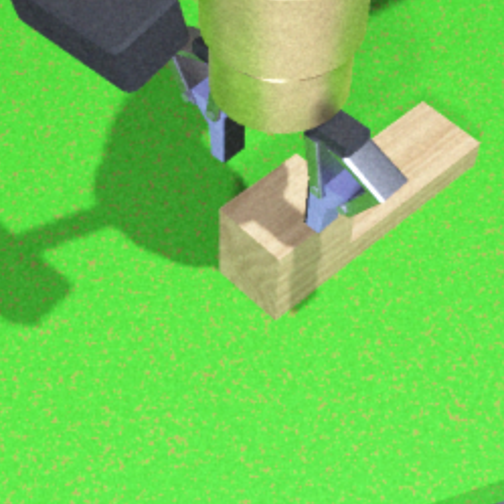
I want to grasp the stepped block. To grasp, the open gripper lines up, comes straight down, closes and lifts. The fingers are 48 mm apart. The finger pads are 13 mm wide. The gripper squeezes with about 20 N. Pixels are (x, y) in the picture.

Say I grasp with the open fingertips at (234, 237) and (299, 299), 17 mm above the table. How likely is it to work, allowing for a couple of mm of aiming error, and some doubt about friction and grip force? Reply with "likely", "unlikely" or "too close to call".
too close to call
